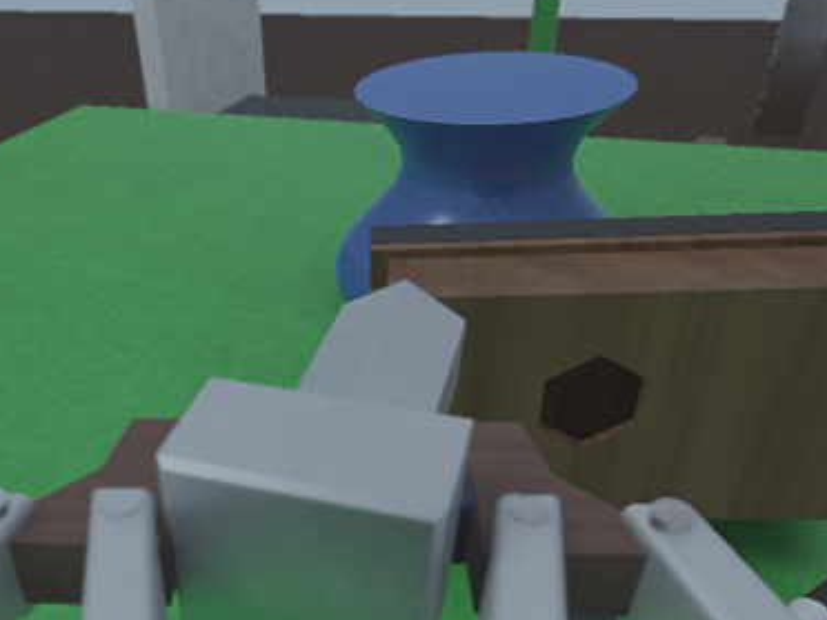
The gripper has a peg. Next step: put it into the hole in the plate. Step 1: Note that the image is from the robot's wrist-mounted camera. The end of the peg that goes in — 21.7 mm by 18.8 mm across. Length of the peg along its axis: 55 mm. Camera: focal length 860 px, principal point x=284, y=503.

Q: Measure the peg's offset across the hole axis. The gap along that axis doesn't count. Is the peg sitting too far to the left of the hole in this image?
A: Yes

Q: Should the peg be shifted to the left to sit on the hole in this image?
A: No

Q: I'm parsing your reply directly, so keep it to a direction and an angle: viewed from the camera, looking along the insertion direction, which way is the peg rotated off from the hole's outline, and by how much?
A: clockwise 3°

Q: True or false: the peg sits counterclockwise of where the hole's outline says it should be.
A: False.

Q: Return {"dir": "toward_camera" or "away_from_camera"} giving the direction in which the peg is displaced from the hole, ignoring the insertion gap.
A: {"dir": "toward_camera"}

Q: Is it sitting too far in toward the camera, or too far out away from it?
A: Too far in toward the camera

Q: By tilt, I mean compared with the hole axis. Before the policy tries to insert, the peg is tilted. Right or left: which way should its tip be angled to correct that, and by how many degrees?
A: Left, 13 degrees
